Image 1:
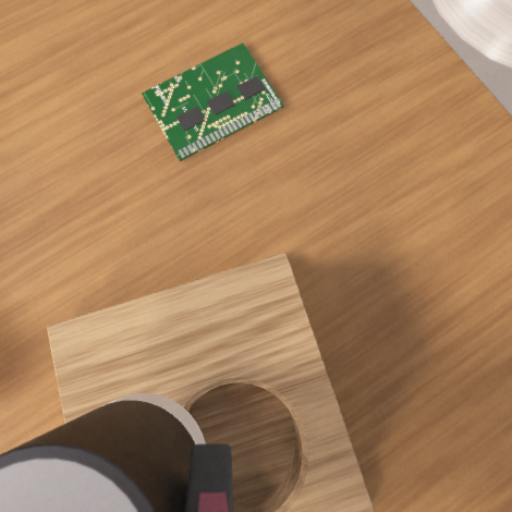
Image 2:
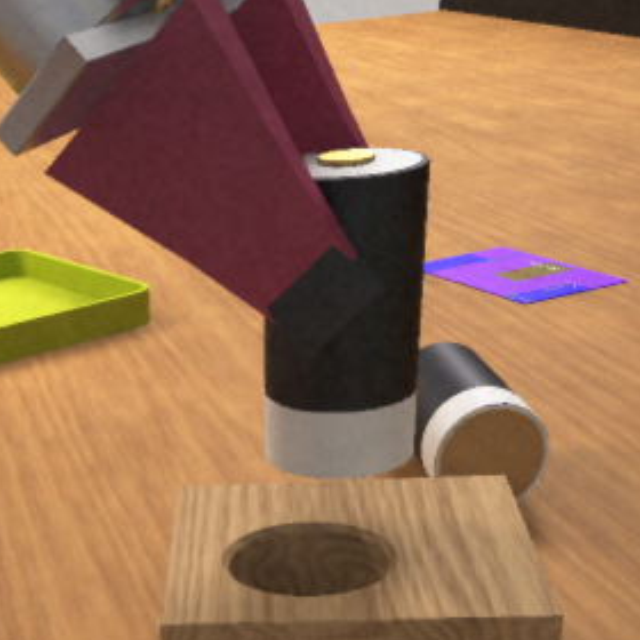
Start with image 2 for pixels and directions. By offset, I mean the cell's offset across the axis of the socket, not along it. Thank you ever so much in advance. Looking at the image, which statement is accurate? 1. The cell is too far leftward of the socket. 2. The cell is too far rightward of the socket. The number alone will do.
2
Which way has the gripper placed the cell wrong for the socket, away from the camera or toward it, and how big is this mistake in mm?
Away from the camera, 22.7 mm.
